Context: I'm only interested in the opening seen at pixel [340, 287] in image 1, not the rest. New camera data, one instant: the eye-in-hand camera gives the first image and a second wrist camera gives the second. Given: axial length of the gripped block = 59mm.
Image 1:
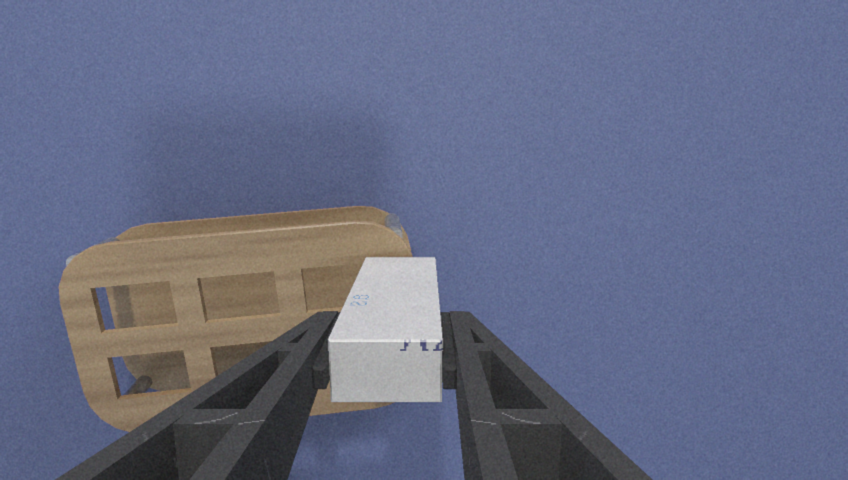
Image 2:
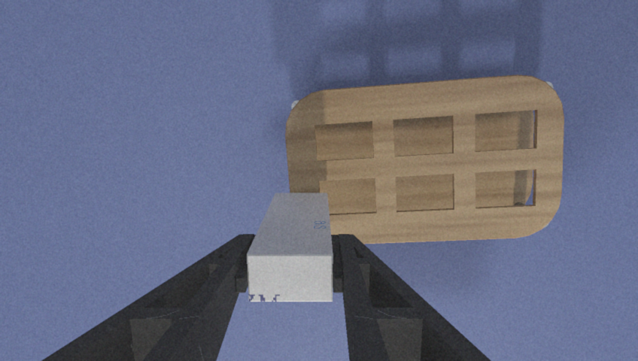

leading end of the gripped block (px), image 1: [400, 277]
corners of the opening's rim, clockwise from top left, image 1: [300, 268], [375, 261], [379, 306], [306, 313]
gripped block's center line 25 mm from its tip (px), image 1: [396, 306]
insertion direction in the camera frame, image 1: [-0.09, -0.24, 0.97]
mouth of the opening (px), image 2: [347, 197]
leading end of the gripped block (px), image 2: [301, 207]
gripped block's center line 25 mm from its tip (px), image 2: [298, 229]
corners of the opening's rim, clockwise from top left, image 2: [318, 181], [374, 178], [376, 213], [320, 215]
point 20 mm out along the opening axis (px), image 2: [346, 209]
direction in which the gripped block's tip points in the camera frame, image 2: [0.00, -0.21, 0.98]
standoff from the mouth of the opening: 3.2 mm
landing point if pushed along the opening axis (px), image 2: [302, 205]
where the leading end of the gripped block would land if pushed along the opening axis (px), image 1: [400, 273]

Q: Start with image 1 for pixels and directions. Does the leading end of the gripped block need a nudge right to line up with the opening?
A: no

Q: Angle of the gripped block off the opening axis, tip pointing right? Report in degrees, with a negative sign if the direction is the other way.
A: 5

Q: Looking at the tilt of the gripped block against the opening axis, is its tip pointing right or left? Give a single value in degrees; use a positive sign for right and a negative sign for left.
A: 5

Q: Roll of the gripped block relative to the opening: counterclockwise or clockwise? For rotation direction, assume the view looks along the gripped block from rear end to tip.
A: clockwise

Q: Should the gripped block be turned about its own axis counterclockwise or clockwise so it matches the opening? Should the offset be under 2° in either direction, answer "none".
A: counterclockwise

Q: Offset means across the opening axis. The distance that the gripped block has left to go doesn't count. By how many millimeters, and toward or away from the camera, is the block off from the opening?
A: 4.8 mm toward the camera.

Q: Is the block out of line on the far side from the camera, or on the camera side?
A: On the camera side, 4.8 mm.

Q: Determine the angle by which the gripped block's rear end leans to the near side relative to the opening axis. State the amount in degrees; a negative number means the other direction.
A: 2

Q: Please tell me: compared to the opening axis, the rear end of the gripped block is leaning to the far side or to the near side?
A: near side
